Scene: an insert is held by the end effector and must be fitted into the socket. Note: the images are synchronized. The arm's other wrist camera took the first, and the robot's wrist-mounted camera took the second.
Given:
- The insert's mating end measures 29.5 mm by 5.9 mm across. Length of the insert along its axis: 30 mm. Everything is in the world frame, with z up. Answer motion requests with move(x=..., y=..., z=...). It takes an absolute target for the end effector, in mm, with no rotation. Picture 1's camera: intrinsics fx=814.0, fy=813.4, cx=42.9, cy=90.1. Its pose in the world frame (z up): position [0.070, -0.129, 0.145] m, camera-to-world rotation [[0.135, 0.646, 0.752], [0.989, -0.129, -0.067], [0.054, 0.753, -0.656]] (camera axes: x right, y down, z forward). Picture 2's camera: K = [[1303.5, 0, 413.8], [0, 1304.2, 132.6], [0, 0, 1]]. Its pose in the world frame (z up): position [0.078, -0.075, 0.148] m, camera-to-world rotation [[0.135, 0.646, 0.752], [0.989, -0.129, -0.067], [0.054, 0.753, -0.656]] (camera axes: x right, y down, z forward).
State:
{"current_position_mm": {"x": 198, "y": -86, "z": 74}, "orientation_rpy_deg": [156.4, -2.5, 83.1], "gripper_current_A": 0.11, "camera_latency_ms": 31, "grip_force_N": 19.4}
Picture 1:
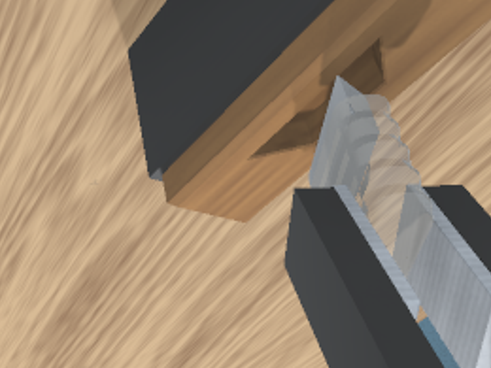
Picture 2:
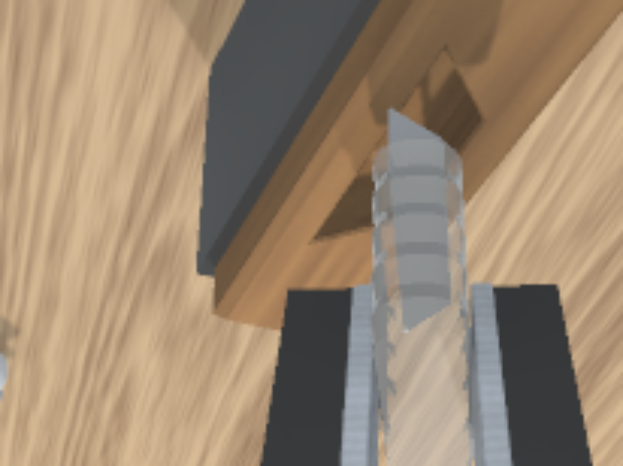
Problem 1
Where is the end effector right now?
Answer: {"x": 198, "y": -86, "z": 74}

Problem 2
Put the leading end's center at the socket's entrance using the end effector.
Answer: move(x=196, y=-87, z=71)
